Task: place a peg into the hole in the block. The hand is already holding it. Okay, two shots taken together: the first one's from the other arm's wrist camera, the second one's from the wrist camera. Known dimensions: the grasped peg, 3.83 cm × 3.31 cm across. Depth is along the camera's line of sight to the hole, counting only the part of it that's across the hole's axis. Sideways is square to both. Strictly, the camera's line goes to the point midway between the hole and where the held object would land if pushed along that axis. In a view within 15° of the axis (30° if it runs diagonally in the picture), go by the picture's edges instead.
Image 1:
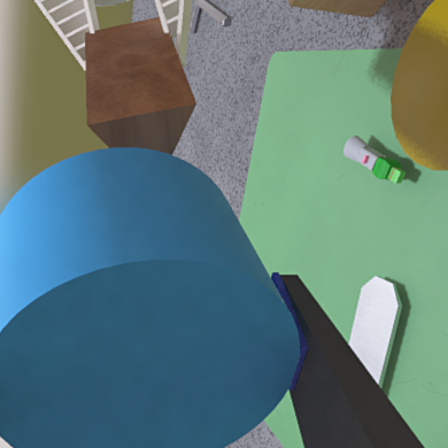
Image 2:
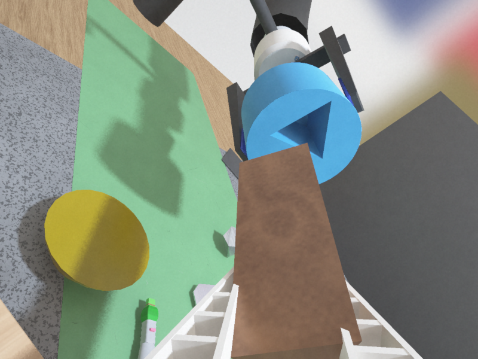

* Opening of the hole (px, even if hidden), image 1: (95, 245)
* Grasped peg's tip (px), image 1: (145, 142)
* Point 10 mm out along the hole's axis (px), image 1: (92, 227)
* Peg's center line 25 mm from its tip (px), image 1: (139, 112)
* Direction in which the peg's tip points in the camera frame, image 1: [0.03, 0.65, -0.76]
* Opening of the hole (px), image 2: (307, 132)
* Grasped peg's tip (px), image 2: (278, 168)
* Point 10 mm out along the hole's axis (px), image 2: (311, 140)
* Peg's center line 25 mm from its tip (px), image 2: (281, 198)
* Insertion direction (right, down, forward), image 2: [-0.06, -0.61, 0.79]
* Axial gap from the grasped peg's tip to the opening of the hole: 4.0 cm
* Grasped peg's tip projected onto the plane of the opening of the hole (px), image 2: (268, 133)
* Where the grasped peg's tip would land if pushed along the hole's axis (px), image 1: (168, 200)

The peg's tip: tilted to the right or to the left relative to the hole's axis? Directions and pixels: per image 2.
Right

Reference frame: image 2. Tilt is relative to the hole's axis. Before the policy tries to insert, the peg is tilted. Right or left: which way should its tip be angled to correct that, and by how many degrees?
Left, 5 degrees

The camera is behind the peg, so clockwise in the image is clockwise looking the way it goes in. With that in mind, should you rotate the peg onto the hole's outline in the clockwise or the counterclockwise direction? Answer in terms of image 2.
Rotate it in the counterclockwise direction.

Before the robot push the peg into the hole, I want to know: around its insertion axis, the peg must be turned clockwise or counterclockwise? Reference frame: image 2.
Counterclockwise

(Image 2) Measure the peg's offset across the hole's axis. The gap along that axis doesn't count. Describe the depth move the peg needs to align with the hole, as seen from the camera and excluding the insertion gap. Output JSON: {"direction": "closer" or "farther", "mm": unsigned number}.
{"direction": "farther", "mm": 11}

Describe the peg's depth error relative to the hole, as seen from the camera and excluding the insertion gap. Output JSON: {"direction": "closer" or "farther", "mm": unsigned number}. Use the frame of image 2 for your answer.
{"direction": "closer", "mm": 11}

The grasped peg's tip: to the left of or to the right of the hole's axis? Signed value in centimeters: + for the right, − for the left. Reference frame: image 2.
-2.4

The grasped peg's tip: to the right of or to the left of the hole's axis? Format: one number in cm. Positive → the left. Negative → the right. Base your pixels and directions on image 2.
2.4

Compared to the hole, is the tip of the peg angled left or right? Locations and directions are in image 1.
Left.

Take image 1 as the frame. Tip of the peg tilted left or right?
Left

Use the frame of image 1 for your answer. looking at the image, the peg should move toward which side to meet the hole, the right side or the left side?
the left side
